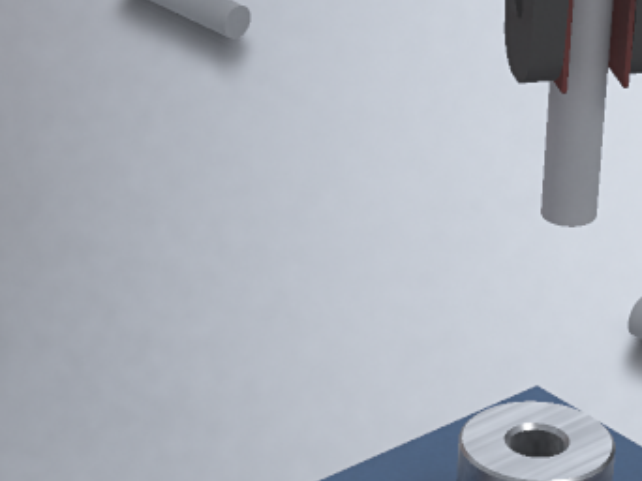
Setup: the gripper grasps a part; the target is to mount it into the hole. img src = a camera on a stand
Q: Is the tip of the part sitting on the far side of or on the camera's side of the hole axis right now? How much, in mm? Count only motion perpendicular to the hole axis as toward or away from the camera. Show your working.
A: Tip at [568, 213], hole at [537, 440]
Gap along the axis ≈ 29.2 mm
Pushed straight in, it lands at [553, 427]
Its miss has a component of 13.8 px away from the camera
Scale that way ≈ 4.37 px/mm
Offset = 13.8 / 4.37 = 3.2 mm
So: Far side, 3.2 mm
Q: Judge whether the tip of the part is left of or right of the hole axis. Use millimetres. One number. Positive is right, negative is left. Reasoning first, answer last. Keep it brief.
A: Tip at [568, 213], hole at [537, 440]
Gap along the axis ≈ 29.2 mm
Pushed straight in, it lands at [553, 427]
Its miss has a component of 15.7 px right
Scale that way ≈ 8.37 px/mm
Offset = 15.7 / 8.37 = 1.9 mm
So: +1.9
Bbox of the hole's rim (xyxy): [509, 425, 564, 455]
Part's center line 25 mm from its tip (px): [582, 15]
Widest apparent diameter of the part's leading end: 56 px
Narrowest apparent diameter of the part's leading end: 26 px
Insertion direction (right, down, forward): [0.02, 0.86, 0.51]
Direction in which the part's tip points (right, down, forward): [0.02, 0.86, 0.51]
